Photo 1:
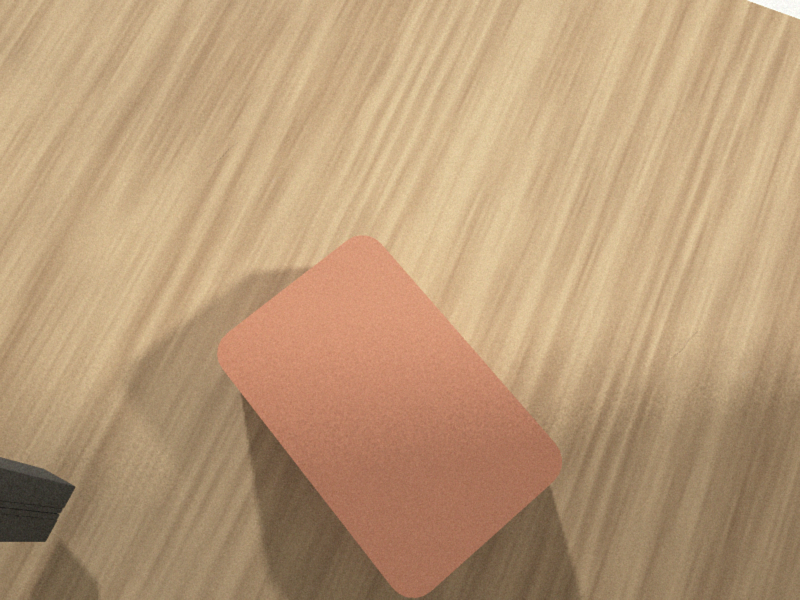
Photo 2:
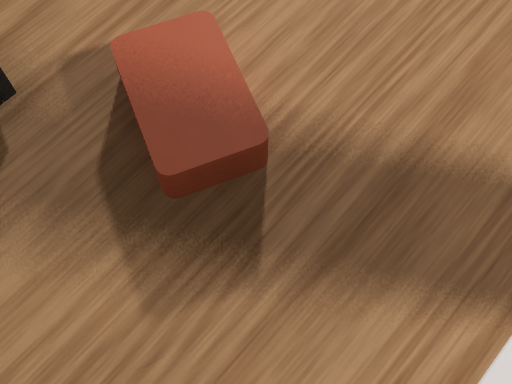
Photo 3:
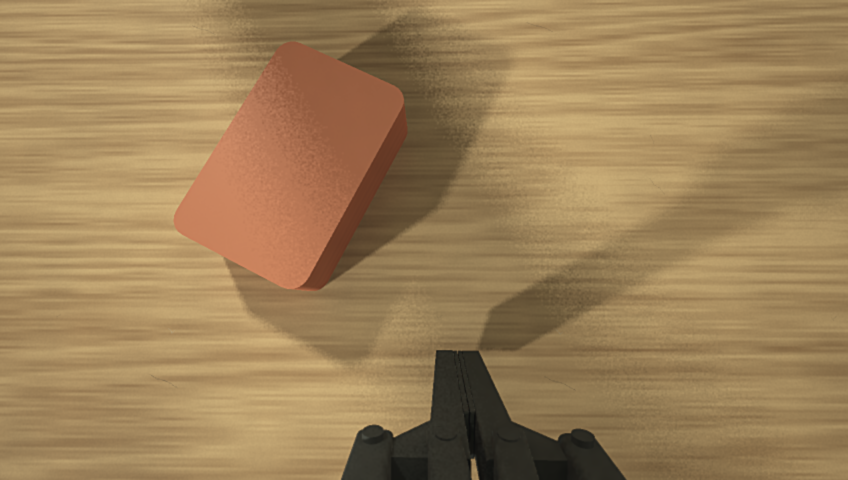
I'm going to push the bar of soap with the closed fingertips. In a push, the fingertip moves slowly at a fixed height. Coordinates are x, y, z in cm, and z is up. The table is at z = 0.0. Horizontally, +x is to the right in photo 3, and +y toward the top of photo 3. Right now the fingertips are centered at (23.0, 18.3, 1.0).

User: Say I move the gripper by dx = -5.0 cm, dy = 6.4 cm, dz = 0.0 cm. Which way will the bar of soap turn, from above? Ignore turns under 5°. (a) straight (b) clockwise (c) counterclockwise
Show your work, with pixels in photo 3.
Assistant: The push goes from (457, 366) to (327, 194).
In photo 3, it goes mostly up.
The center of mass is at (302, 169).
The push's line passes through the center of mass.
Pushing up, through the center of mass, slides it with almost no turn.
Answer: a
